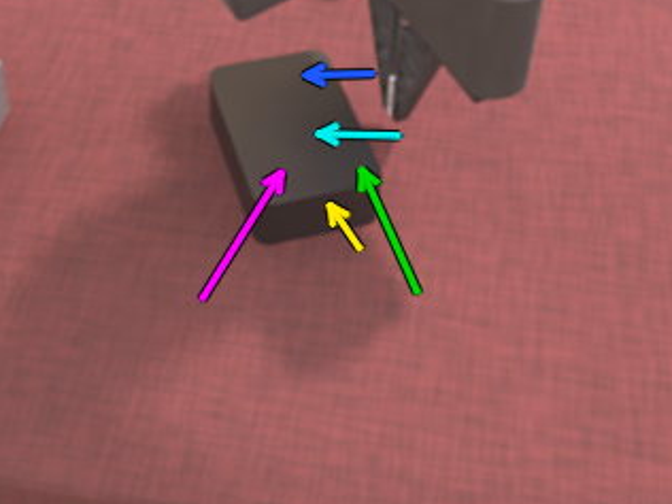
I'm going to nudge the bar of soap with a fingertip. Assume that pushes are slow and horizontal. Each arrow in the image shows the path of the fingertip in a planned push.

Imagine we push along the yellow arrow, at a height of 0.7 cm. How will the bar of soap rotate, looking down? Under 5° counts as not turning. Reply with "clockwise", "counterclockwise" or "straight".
straight
